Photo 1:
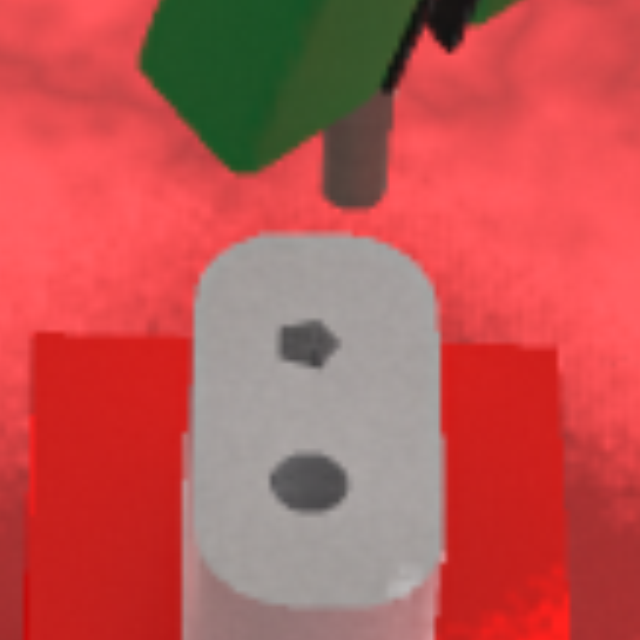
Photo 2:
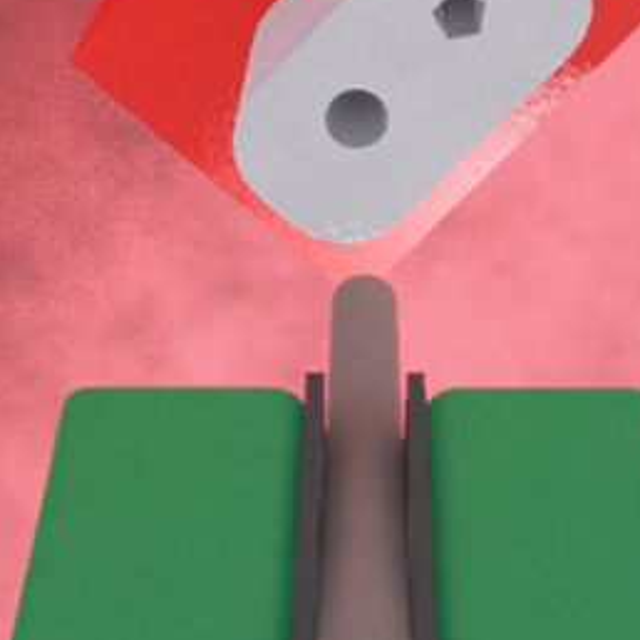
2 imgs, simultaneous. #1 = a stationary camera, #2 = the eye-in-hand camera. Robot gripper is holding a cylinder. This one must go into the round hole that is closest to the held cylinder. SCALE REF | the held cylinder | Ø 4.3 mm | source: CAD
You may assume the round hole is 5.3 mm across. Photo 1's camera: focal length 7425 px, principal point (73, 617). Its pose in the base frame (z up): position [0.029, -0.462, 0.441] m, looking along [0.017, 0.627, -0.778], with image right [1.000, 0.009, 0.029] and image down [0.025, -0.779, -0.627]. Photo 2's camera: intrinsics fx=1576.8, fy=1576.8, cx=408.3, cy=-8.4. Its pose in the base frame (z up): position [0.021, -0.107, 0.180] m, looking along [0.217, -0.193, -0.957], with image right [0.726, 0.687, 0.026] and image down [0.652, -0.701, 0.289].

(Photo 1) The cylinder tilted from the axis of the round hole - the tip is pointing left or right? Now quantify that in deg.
0.0°
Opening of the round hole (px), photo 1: (309, 483)
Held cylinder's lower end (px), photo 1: (353, 186)
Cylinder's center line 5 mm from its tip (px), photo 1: (357, 132)
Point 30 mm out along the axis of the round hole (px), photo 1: (334, 180)
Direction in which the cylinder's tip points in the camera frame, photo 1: [-0.03, 0.63, 0.78]
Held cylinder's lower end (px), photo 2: (364, 303)
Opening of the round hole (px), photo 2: (356, 119)
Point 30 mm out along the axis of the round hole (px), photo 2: (354, 290)
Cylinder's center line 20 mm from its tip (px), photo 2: (364, 486)
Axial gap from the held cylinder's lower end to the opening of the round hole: 30 mm
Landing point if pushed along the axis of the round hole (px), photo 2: (364, 130)
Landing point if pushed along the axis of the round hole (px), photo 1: (327, 487)
